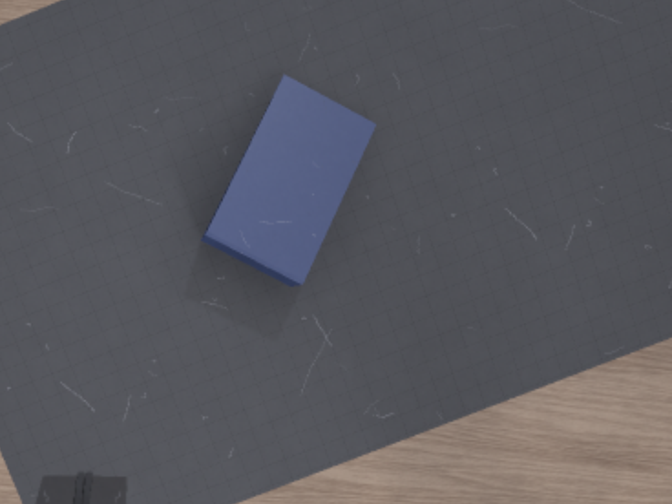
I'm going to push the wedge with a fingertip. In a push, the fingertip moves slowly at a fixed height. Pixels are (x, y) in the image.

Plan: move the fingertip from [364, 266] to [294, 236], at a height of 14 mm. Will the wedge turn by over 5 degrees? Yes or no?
Yes
